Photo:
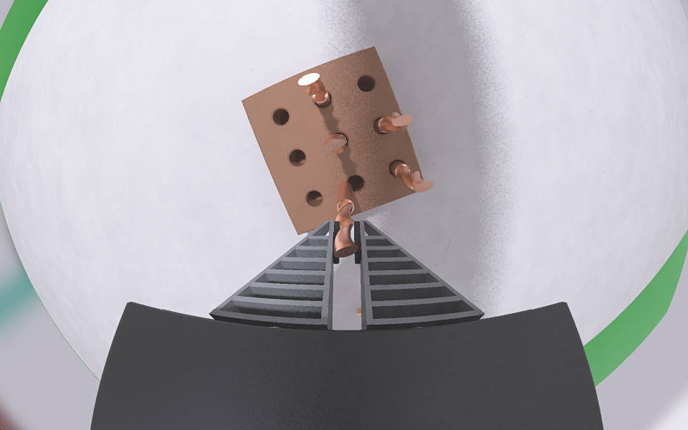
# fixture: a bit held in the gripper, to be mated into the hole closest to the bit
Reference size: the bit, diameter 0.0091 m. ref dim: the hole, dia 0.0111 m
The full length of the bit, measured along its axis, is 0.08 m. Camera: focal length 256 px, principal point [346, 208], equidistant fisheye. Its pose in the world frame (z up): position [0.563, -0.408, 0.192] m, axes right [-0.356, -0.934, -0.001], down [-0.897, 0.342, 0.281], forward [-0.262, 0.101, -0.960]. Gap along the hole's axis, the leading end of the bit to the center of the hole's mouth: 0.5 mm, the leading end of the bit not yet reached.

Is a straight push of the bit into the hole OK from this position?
No. Tilt the bit's back end 5° up in the image, pivoting on its leading end. Shift the bit 6.7 mm right and 2.8 mm up in the image. Then guide it straight in.

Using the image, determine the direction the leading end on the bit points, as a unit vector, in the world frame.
[0.08, -0.02, -1.00]

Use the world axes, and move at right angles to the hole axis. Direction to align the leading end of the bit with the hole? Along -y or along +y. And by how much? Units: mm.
7.2 mm -y
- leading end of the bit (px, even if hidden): [345, 187]
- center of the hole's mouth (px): [355, 183]
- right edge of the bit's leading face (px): [350, 187]
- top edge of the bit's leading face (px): [345, 182]
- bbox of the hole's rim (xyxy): [347, 175, 364, 191]
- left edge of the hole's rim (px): [347, 183]
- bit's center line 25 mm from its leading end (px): [345, 200]
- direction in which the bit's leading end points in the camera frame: [-0.01, -0.36, 0.93]
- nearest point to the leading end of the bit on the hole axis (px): [355, 183]
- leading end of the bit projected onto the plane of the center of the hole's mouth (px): [345, 187]
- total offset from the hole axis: 7.2 mm
